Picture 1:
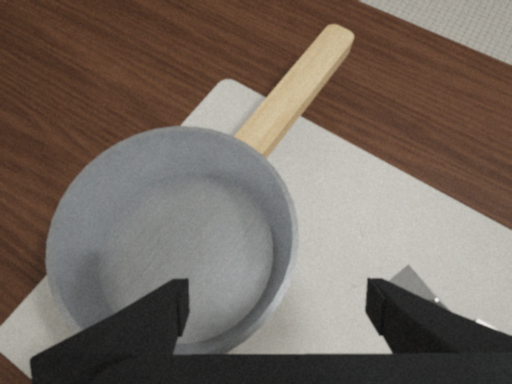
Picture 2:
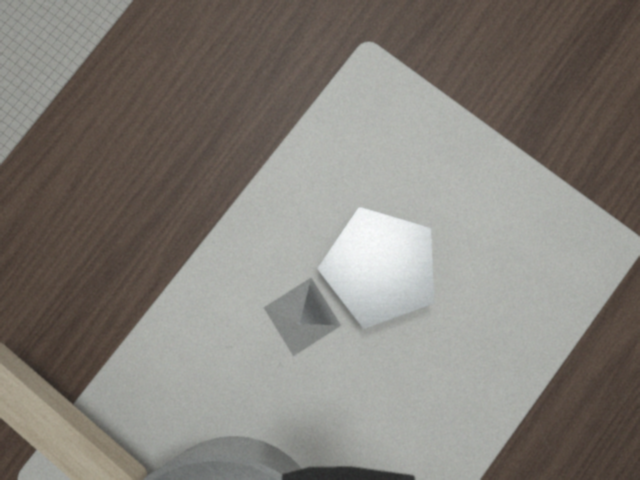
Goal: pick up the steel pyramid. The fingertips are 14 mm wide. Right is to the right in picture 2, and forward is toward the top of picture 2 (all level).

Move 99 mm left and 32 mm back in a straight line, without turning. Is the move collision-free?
Yes.
